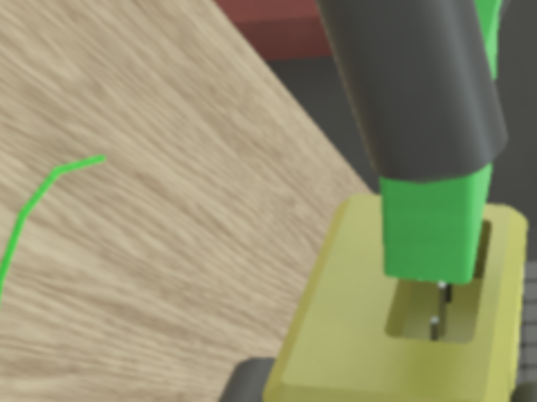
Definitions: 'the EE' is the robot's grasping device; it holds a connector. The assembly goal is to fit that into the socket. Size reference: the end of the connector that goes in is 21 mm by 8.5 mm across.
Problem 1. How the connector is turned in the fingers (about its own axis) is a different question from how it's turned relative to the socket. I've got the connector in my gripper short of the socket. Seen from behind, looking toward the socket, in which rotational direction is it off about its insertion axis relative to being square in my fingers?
Clockwise

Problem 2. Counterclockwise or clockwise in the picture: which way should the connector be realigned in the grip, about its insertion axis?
counterclockwise

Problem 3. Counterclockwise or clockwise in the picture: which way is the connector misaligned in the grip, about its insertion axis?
clockwise
